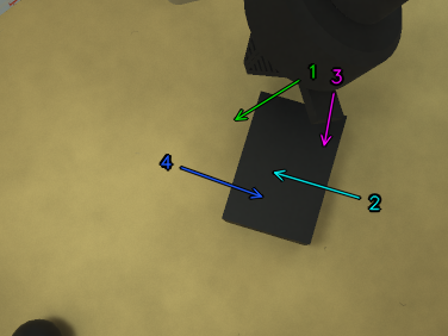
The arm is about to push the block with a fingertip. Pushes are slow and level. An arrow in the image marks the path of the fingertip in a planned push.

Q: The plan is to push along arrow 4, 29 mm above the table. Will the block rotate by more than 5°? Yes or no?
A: Yes
